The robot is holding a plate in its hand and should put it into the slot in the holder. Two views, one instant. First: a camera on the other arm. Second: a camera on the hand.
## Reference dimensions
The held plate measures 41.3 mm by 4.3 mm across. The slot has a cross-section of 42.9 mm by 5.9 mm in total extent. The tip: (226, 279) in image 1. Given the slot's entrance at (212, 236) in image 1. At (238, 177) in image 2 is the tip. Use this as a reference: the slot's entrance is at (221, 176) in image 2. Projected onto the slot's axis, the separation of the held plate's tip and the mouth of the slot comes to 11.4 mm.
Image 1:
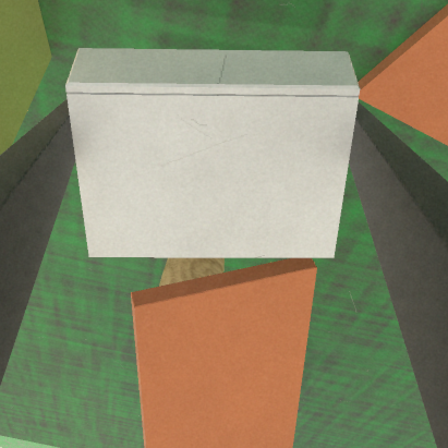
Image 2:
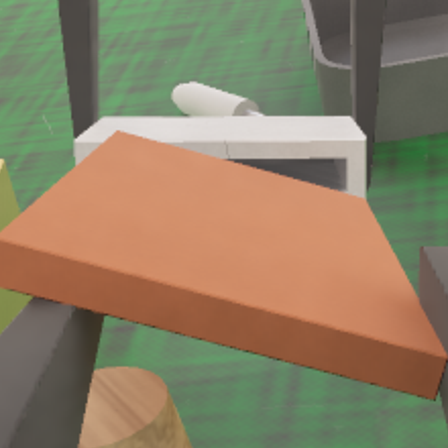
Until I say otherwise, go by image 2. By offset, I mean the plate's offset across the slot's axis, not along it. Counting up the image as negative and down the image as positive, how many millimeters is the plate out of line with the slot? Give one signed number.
-1.4 mm
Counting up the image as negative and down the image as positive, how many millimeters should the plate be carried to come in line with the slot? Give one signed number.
+1.4 mm
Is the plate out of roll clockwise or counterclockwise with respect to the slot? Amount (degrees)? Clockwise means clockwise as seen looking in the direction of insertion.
clockwise, 16 degrees
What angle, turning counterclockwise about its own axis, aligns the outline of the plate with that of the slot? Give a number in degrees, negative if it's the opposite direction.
16
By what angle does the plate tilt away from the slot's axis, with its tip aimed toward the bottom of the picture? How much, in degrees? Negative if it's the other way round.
0
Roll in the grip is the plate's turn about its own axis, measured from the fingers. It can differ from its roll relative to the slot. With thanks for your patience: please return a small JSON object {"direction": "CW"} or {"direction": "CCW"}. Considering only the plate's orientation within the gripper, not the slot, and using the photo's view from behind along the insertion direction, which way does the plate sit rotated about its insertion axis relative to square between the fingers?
{"direction": "CW"}
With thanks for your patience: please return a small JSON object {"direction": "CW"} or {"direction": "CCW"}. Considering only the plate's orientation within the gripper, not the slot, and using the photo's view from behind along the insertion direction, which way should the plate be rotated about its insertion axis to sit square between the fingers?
{"direction": "CCW"}
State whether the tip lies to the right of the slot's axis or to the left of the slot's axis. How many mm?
right, 3.1 mm
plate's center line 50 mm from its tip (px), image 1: (222, 411)
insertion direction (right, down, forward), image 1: [0.03, -0.82, -0.57]
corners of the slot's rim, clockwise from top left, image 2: (94, 160), (347, 157), (347, 192), (96, 194)
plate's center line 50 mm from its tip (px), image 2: (232, 230)
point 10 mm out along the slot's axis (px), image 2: (220, 184)
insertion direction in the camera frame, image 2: [-0.05, -0.22, 0.97]
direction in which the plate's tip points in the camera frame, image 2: [-0.05, -0.22, 0.98]
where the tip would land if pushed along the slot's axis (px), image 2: (239, 167)
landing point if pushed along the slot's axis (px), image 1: (227, 241)
